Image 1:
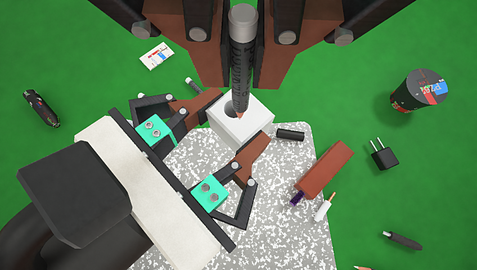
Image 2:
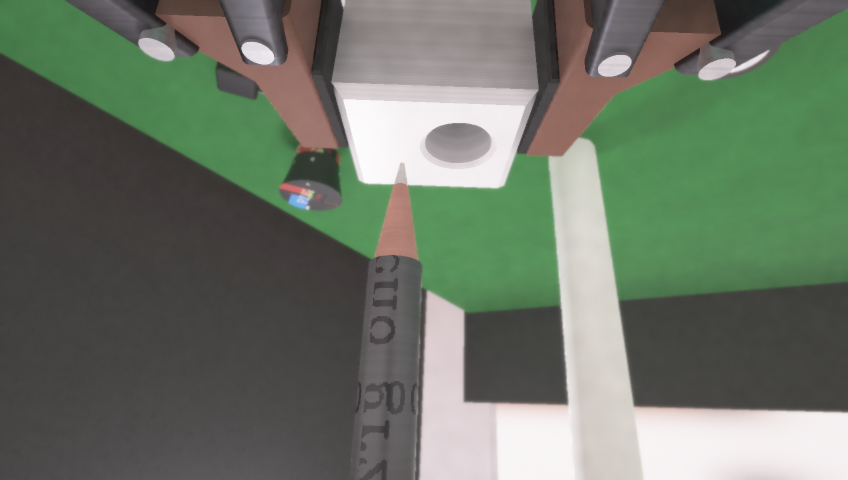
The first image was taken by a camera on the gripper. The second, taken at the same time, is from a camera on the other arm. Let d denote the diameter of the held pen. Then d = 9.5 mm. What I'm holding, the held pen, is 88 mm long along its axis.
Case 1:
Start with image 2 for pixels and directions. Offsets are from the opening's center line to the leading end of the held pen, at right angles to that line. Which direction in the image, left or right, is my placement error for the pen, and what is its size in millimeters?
Left, 11.6 mm

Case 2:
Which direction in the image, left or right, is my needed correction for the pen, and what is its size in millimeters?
Right, 11.6 mm

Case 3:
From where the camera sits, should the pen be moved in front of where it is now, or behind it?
behind

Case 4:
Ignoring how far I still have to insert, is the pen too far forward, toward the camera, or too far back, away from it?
It's too far forward.
